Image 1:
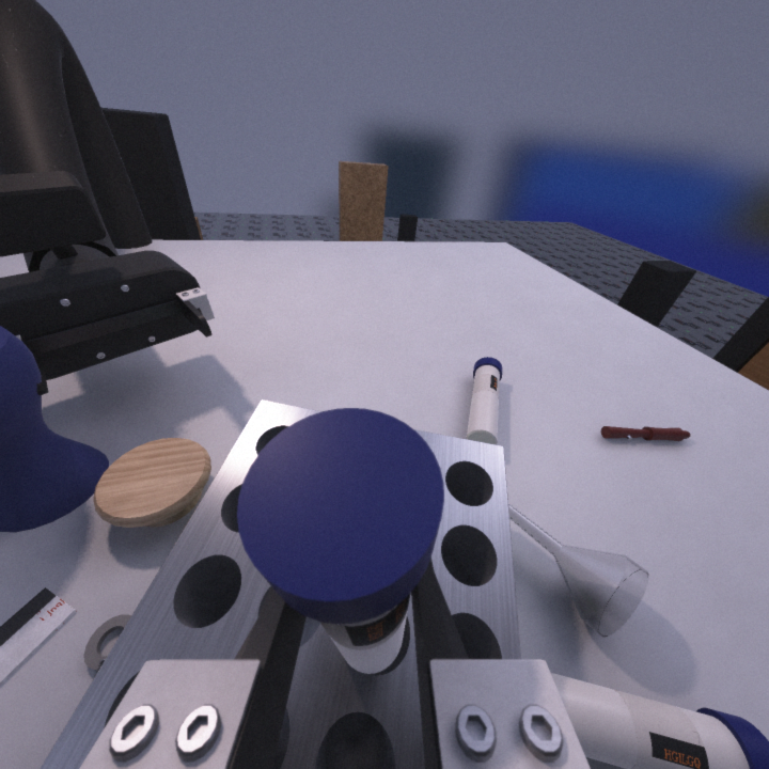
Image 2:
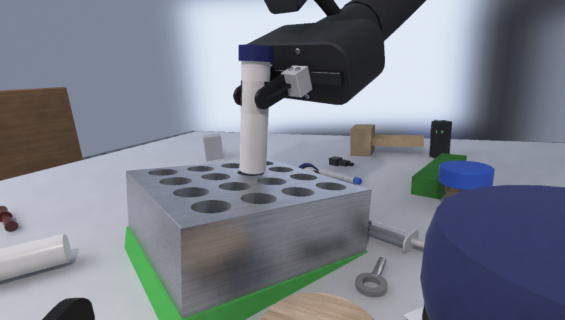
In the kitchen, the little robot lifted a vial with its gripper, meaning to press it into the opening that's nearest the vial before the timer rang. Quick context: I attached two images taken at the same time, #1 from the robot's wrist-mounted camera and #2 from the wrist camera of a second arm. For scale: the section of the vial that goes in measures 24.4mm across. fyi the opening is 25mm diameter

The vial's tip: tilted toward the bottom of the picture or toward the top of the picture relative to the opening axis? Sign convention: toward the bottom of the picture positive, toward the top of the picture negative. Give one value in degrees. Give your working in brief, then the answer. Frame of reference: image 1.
Tip at x=370, y=630
50 mm back along its center line: x=363, y=593
If it were straight, that would be at x=376, y=607
The difference has a component of 14.4 px toward the top of the picture
At about 4.51 px/mm, that's 14.4 / 4.51 = 3.2 mm
Its tail end leans asin(3.2 / 50) = 4° that way, so its tip points toward the bottom of the picture
Final answer: 4

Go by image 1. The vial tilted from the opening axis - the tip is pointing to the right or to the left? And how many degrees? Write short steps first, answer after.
Tip at x=370, y=630
50 mm back along its center line: x=363, y=593
If it were straight, that would be at x=376, y=607
The difference has a component of 13.5 px to the left
At about 3.77 px/mm, that's 13.5 / 3.77 = 3.6 mm
Its tail end leans asin(3.6 / 50) = 4° that way, so its tip points to the right
Final answer: 4° right
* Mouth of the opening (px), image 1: x=377, y=631
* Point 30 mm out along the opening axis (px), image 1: x=382, y=619
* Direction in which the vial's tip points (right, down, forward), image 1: [0.01, 0.73, 0.68]
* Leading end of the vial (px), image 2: x=252, y=170
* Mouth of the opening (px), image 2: x=250, y=172
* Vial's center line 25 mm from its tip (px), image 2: x=253, y=144
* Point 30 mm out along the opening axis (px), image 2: x=251, y=140
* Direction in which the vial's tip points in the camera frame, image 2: [-0.05, 0.96, 0.28]
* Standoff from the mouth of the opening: 2.5 mm
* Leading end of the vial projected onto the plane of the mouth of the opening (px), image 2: x=252, y=173
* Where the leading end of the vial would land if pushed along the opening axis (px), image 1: x=370, y=631
